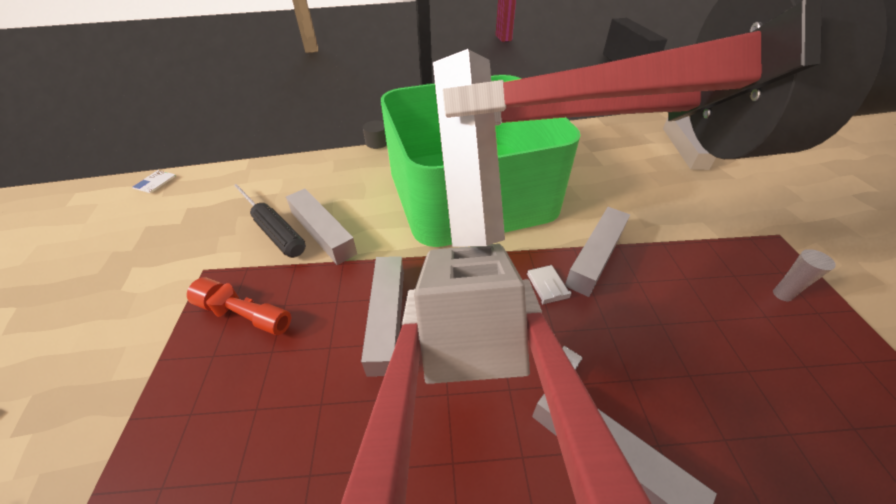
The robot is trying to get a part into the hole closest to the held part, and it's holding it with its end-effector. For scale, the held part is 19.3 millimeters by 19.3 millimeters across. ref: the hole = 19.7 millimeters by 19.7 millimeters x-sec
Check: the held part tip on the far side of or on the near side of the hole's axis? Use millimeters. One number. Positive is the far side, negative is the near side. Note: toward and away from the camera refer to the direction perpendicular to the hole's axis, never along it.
2
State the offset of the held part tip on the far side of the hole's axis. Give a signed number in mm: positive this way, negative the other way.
2
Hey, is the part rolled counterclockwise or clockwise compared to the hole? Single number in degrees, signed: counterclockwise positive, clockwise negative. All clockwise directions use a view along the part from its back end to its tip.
-34
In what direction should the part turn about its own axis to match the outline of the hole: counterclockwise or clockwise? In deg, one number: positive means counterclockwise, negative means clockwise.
34
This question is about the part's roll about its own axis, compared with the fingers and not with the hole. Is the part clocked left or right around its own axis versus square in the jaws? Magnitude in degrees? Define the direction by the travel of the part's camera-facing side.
31° left
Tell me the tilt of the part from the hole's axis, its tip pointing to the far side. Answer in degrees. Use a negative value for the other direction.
-5
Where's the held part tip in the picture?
(479, 243)
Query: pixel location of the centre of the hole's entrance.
(473, 252)
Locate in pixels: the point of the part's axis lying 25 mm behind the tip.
(474, 193)
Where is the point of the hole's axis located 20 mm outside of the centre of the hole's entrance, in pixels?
(469, 212)
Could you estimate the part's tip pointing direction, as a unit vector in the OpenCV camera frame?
[0.10, 0.99, 0.13]
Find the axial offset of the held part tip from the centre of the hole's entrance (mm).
4
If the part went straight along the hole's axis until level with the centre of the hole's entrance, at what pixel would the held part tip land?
(479, 250)
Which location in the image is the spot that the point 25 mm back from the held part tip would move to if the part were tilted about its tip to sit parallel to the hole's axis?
(474, 193)
